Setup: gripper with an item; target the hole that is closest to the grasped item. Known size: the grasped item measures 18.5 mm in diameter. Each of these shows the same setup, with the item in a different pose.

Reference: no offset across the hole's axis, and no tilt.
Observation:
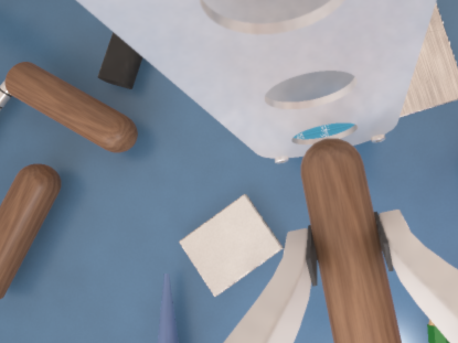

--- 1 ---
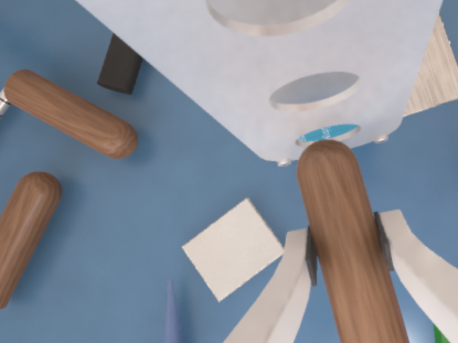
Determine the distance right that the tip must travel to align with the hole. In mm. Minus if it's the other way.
3

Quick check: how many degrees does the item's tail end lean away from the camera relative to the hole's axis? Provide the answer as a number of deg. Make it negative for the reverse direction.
-0.4

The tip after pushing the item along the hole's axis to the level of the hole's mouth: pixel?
(319, 139)
